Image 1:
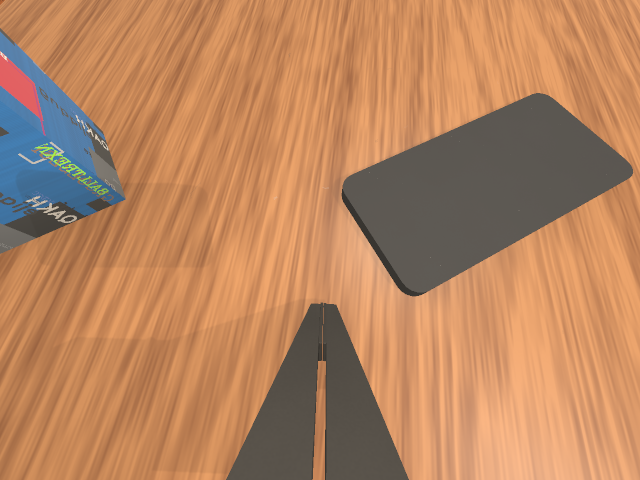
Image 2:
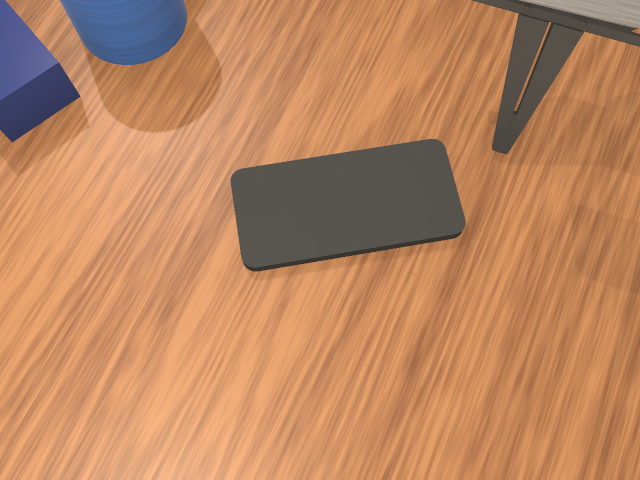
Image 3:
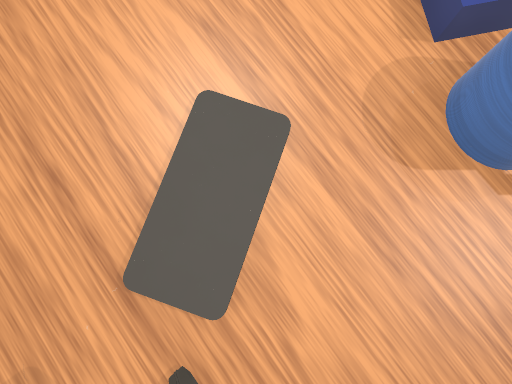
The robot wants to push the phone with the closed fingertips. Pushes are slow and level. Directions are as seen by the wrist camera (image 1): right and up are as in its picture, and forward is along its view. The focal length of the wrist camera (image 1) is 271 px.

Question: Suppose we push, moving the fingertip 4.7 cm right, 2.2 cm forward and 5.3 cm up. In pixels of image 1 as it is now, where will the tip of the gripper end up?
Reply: (409, 201)

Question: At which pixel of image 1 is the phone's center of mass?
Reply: (484, 181)

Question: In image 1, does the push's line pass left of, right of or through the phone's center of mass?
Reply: Left of it

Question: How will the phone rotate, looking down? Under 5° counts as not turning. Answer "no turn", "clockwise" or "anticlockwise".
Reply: clockwise

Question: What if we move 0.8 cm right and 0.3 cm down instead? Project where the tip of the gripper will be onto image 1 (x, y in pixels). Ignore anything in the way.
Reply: (340, 317)
